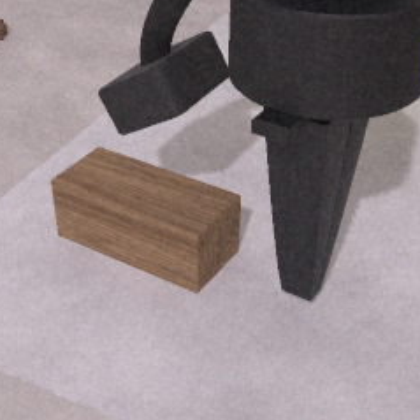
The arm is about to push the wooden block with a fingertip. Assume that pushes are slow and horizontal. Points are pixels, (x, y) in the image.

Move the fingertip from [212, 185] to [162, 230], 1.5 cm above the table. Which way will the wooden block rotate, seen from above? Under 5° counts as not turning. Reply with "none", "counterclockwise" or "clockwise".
clockwise
